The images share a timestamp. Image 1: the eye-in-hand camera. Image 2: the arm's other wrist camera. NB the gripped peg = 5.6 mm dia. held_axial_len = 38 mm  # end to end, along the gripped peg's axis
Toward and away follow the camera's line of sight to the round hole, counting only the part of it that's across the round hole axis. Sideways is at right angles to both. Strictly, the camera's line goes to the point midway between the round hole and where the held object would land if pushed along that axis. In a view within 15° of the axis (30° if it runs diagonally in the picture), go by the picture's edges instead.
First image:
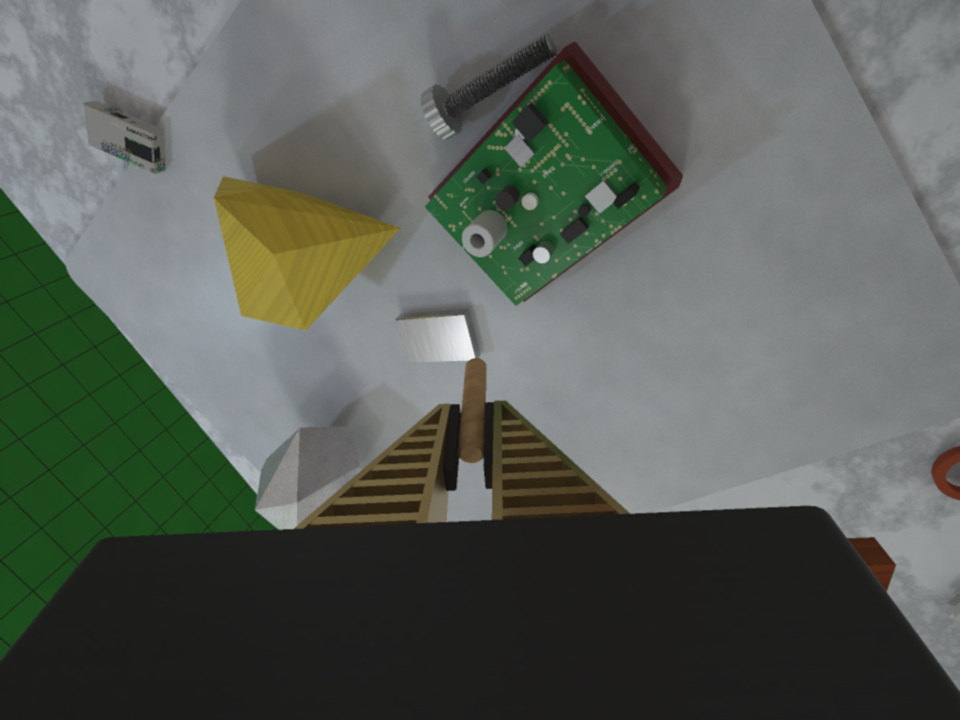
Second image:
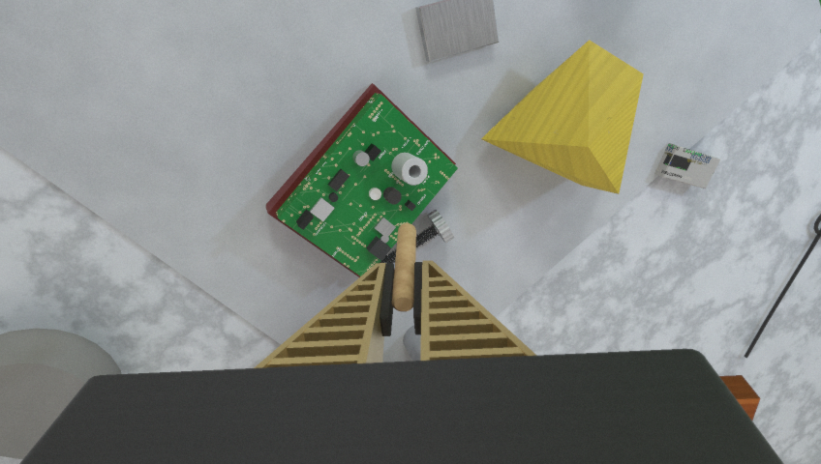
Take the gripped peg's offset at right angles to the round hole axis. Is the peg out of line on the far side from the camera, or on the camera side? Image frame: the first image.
On the camera side, 18.4 mm.

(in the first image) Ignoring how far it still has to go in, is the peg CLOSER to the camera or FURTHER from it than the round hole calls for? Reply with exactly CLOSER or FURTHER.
CLOSER

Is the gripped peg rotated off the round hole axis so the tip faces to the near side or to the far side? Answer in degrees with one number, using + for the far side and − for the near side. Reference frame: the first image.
20

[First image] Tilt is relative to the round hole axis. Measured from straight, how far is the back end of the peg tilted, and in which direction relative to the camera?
20°, toward the camera

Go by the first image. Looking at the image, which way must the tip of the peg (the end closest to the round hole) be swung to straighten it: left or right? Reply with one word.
right
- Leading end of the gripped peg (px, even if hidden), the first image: (476, 366)
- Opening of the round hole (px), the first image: (477, 241)
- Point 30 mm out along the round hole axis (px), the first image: (442, 276)
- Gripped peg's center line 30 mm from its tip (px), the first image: (472, 431)
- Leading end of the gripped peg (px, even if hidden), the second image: (407, 230)
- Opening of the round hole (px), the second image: (415, 171)
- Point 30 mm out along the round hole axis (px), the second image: (441, 186)
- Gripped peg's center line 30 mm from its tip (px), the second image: (404, 285)
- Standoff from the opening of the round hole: 73.2 mm
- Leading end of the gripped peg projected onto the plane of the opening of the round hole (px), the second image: (351, 179)
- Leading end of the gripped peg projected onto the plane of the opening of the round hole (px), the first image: (555, 251)

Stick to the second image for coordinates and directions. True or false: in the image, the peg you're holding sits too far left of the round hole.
True

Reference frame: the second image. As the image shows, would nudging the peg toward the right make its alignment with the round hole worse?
No

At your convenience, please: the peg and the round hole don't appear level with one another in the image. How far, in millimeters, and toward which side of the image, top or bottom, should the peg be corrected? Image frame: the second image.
Toward the top, 1.4 mm

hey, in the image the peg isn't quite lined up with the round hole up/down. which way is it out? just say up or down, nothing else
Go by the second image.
down
